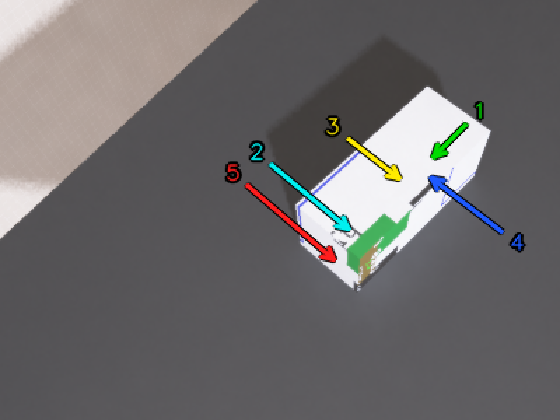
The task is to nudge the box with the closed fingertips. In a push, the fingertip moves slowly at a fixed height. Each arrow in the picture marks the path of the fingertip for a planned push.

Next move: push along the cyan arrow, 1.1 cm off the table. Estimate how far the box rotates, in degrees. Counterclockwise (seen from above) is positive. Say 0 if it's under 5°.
24

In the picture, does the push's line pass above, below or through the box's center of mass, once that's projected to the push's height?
Below it

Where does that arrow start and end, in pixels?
From [271, 164] to [348, 228]
